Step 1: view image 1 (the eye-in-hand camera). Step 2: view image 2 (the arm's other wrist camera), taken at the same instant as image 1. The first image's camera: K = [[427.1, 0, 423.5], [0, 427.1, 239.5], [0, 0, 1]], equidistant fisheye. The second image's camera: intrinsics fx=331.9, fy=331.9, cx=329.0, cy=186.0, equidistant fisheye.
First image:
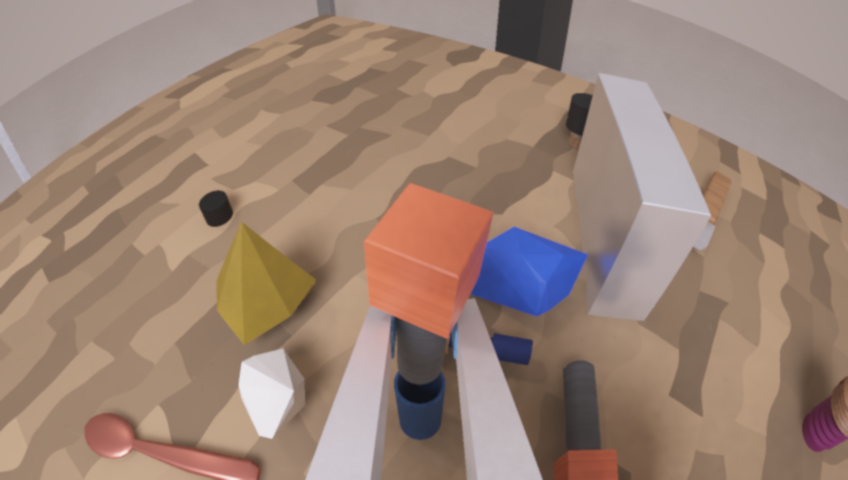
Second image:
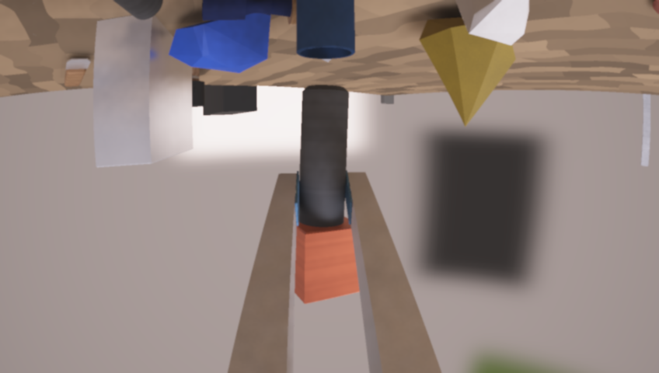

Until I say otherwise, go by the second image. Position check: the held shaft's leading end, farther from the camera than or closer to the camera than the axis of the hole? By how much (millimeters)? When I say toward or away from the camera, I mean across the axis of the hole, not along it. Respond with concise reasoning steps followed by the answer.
The second image: tip at (325, 87), hole at (325, 53)
The first image: tip at (419, 366), hole at (419, 383)
Let g be the gap along the axis, d the offset away from the second image's camera, and s the offset to the right in the second image
s ≈ -0.1 mm
In the second image it looks 12.5 mm out along the axis: 0.98 g + 0.22 d = 12.5
In the first image it looks 6.7 mm out along the axis: 0.4 g + 0.92 d - 0.02 s = 6.7
Solving: g = 12.3 mm, d = 1.9 mm
Answer: farther, 1.9 mm
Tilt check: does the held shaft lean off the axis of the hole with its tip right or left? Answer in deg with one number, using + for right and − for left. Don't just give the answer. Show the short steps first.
Tip at (325, 87)
50 mm back along its center line: (321, 220)
If it were straight, that would be at (327, 220)
The difference has a component of 5.8 px left
At about 2.62 px/mm, that's 5.8 / 2.62 = 2.2 mm
Its tail end leans asin(2.2 / 50) = 3° that way, so its tip points right
Answer: 3
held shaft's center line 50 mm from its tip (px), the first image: (426, 291)
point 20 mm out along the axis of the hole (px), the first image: (419, 361)
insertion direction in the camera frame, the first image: [0.00, 0.68, 0.73]
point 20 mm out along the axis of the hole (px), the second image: (326, 107)
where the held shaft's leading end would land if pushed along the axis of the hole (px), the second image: (325, 54)
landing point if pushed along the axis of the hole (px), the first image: (419, 379)
